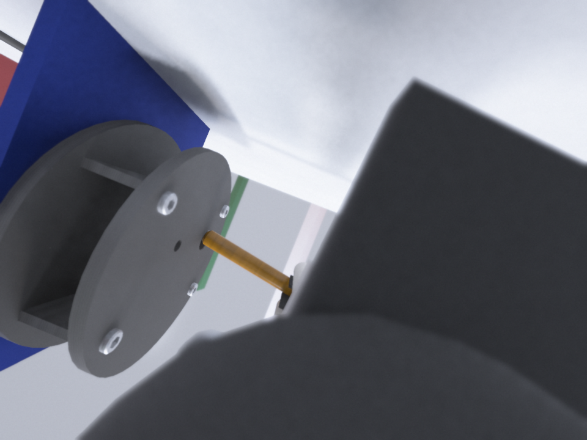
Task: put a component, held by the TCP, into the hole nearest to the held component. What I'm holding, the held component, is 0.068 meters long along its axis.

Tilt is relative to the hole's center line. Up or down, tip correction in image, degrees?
Down 8.9°
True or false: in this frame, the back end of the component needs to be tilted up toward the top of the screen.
True
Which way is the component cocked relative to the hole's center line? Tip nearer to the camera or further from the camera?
Nearer
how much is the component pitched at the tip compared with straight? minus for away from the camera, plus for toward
+3.3°
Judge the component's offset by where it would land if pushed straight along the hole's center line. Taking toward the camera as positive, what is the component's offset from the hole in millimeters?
3.7 mm
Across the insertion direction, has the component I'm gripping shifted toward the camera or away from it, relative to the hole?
It has shifted toward the camera.
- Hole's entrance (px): (204, 240)
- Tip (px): (205, 235)
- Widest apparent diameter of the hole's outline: 20 px
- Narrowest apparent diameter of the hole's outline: 6 px
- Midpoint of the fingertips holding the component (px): (296, 289)
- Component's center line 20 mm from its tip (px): (242, 257)
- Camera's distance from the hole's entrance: 13.6 cm
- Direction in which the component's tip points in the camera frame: [-0.85, -0.52, -0.02]
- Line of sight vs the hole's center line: 73.5°
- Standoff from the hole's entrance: 0.0006 m
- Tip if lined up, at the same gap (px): (206, 240)
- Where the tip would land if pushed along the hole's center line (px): (204, 235)
